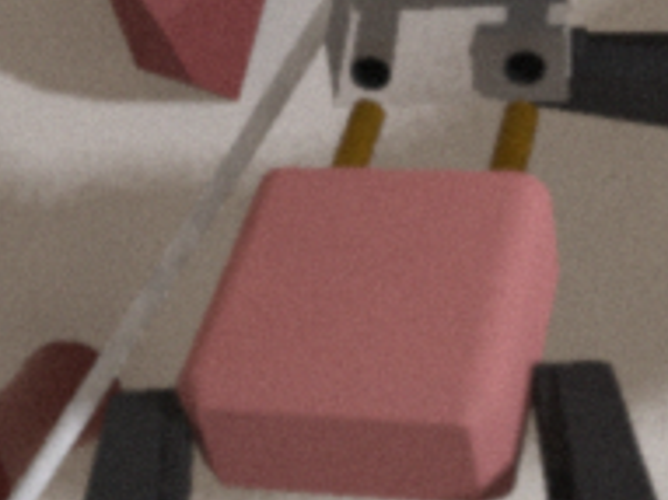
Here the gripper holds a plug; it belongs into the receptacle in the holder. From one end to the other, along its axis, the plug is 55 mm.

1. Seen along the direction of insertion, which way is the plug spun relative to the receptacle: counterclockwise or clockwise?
It's spun counterclockwise.
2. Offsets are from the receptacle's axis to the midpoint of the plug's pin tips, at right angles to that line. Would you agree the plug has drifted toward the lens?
No
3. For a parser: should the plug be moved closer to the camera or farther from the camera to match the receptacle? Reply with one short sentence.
It should be moved closer to the camera.
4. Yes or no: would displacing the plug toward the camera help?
Yes
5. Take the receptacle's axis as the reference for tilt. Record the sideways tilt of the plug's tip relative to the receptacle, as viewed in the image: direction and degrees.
Right, 7°
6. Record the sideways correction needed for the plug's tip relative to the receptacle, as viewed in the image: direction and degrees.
Left, 7°
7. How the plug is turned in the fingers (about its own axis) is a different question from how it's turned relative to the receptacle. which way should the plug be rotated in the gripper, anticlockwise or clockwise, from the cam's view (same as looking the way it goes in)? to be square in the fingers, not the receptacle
clockwise
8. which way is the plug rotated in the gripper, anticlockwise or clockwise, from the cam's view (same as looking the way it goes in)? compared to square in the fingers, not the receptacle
anticlockwise
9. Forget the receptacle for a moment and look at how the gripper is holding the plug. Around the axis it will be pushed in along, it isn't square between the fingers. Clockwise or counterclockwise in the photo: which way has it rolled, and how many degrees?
counterclockwise, 6 degrees
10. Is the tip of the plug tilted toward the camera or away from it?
toward
